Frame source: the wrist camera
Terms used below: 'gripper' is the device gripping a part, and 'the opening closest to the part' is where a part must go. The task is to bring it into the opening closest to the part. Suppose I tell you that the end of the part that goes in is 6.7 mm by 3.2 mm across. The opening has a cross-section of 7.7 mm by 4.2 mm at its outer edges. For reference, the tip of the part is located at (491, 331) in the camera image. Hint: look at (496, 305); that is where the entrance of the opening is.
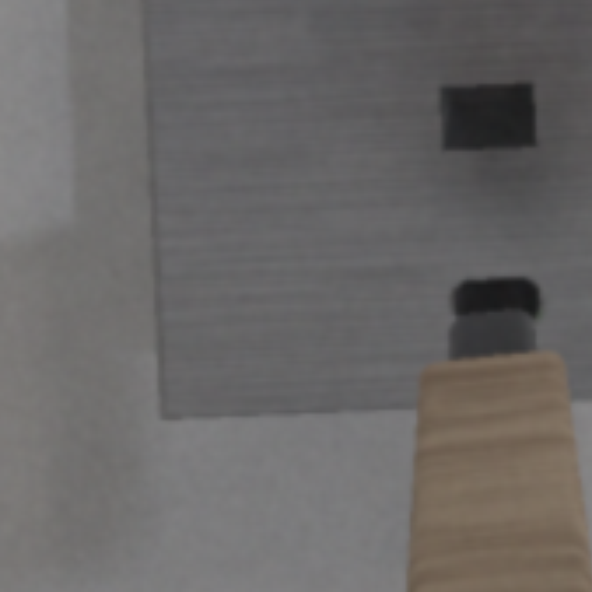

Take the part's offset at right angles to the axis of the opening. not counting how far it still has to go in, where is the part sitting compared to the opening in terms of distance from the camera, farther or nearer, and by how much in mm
nearer, 4.0 mm

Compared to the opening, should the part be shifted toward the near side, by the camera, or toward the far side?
Toward the far side, 4.0 mm.

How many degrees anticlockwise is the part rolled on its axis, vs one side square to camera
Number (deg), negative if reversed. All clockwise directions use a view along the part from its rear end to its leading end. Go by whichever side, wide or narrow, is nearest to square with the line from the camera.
2

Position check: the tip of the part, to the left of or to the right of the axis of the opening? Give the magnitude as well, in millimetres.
0.3 mm left

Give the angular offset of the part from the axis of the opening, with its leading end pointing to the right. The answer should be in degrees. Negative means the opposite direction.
-3

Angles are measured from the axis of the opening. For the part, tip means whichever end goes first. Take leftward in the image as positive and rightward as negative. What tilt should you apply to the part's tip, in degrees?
-3°
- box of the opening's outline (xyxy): [452, 280, 540, 330]
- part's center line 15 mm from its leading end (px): (496, 448)

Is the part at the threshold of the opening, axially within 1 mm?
no
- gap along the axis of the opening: 12.1 mm
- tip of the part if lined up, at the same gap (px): (492, 382)
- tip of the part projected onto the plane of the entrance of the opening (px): (495, 259)
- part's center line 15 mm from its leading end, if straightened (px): (485, 448)
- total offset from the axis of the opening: 4.0 mm
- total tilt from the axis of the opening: 3 degrees
